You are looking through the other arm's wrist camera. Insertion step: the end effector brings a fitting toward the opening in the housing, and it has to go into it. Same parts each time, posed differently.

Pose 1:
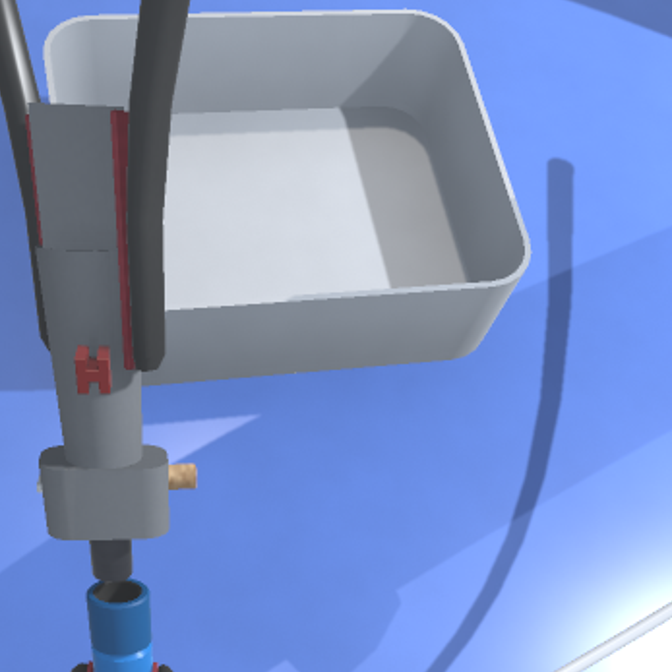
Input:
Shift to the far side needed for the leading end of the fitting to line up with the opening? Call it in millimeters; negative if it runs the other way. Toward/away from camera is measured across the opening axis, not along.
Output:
-1
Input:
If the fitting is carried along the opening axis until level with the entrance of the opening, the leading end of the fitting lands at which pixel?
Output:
(113, 587)

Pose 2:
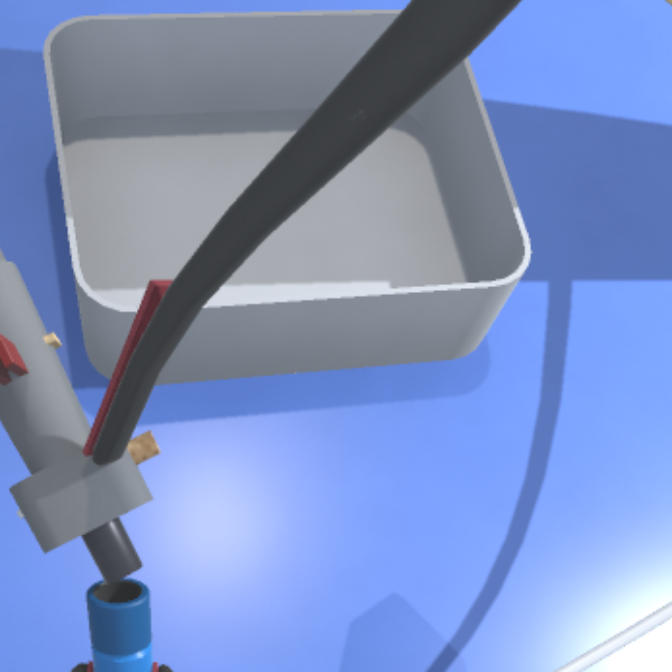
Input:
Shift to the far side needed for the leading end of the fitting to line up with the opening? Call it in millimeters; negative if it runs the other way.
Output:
2
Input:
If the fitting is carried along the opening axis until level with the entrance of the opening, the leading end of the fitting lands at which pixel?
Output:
(126, 595)

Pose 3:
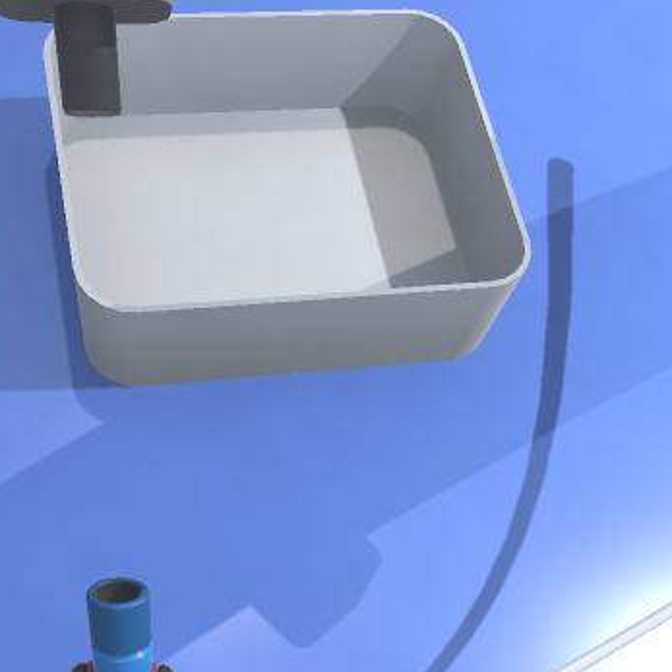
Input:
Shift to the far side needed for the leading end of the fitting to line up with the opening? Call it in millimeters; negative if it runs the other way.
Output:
-1
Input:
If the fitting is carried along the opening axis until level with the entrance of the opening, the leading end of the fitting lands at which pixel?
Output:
(123, 587)

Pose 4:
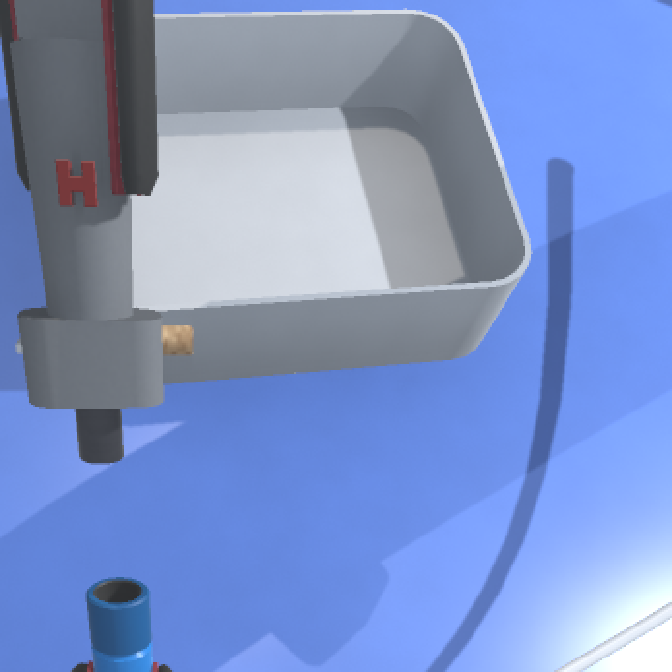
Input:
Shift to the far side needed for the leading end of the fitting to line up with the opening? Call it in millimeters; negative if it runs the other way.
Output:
-4
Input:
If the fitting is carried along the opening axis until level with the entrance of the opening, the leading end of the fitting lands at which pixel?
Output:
(111, 582)

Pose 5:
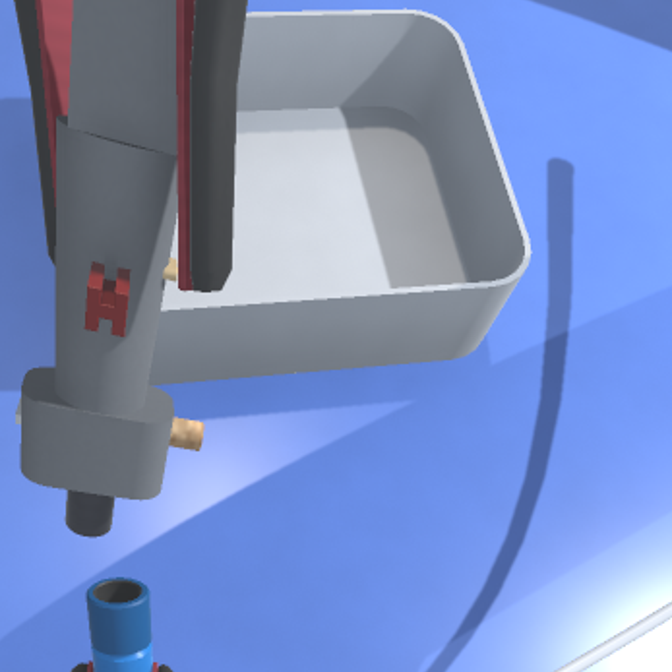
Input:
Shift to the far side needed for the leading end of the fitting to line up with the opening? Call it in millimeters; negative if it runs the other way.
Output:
7
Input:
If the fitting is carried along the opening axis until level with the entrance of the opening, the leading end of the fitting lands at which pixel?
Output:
(96, 610)

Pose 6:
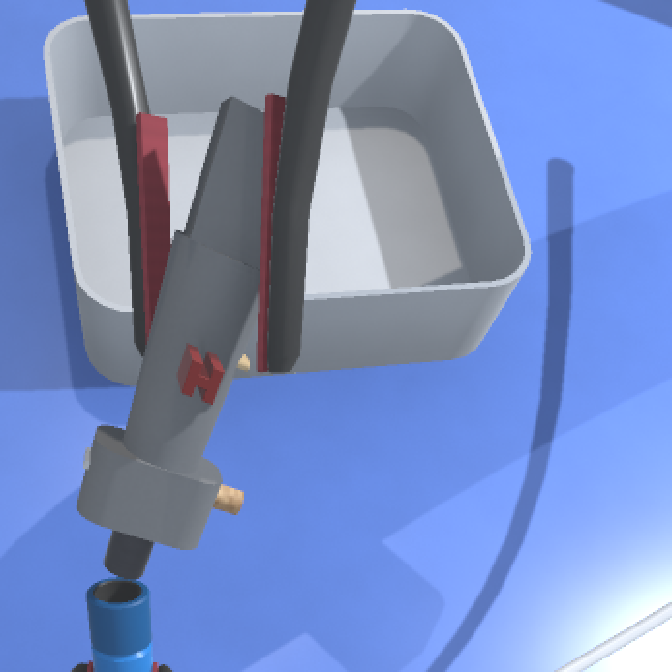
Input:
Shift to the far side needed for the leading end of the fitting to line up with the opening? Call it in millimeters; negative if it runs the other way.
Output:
3
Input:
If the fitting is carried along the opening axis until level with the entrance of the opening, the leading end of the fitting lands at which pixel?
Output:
(125, 598)

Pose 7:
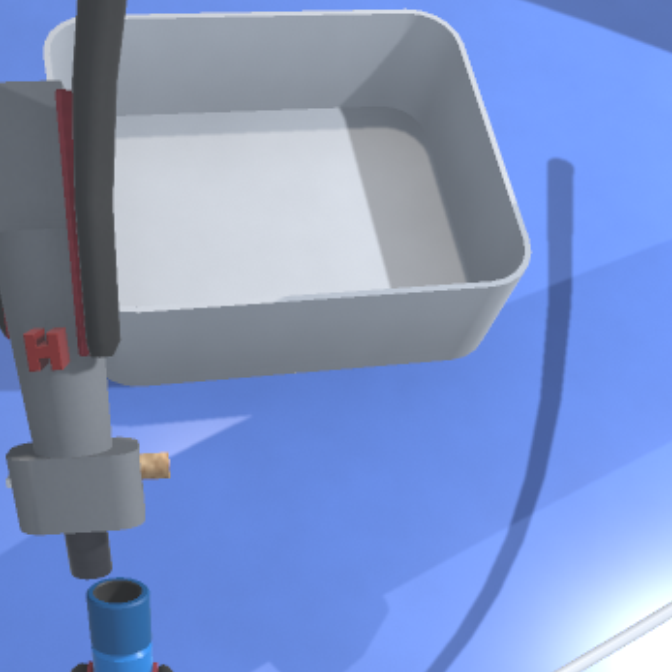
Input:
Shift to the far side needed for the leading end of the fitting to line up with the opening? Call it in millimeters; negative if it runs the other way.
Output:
1
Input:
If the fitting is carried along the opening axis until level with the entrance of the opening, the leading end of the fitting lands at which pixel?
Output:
(94, 595)
